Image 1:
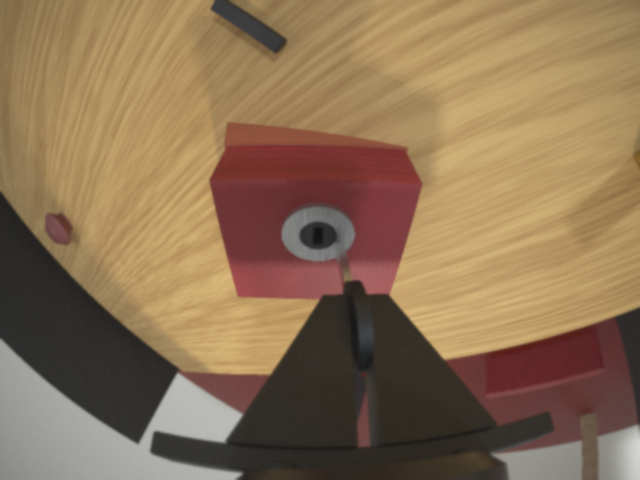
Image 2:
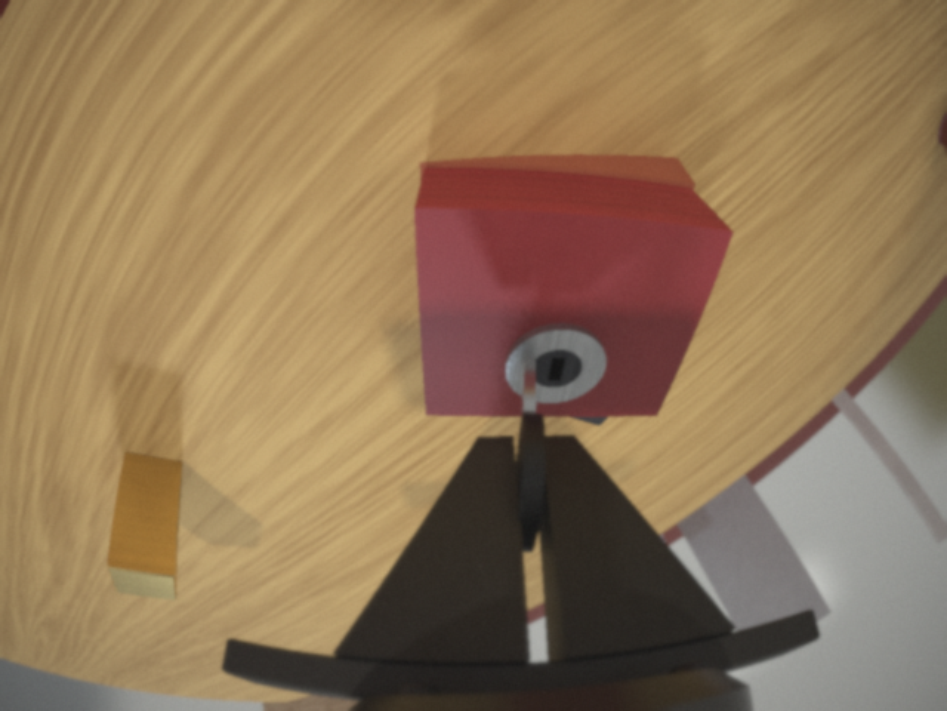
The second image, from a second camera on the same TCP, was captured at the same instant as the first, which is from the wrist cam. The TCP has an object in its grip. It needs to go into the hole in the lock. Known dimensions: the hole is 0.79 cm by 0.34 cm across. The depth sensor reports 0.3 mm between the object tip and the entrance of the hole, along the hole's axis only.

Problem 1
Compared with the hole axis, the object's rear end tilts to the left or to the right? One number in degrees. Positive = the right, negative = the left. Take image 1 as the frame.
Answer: 6
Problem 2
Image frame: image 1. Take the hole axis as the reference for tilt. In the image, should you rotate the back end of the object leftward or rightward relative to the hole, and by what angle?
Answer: Leftward, 6°
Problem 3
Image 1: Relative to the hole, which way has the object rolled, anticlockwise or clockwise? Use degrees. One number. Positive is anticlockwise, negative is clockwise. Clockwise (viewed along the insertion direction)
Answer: 1
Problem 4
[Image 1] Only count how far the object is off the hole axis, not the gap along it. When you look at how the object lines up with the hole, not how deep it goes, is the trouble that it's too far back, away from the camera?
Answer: Yes
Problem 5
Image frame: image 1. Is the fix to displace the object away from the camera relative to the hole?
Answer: No
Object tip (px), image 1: [338, 244]
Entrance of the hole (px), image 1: [318, 236]
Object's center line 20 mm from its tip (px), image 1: [348, 288]
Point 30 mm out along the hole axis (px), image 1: [318, 308]
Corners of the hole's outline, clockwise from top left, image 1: [313, 227], [323, 227], [322, 244], [313, 244]
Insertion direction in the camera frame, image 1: [0.00, -0.69, 0.73]
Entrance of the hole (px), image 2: [556, 369]
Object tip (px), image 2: [529, 359]
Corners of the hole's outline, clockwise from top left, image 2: [552, 357], [565, 357], [560, 380], [547, 380]
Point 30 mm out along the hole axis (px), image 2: [575, 473]
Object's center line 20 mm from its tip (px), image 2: [528, 425]
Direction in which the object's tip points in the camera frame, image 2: [0.10, -0.69, 0.72]
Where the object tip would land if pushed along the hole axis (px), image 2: [529, 358]
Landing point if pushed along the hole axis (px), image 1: [338, 243]
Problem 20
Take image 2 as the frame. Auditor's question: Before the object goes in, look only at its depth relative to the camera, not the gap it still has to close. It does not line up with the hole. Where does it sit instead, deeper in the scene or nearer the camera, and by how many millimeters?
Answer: Nearer the camera, 5.3 mm
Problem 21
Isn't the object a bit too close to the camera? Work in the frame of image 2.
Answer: Yes
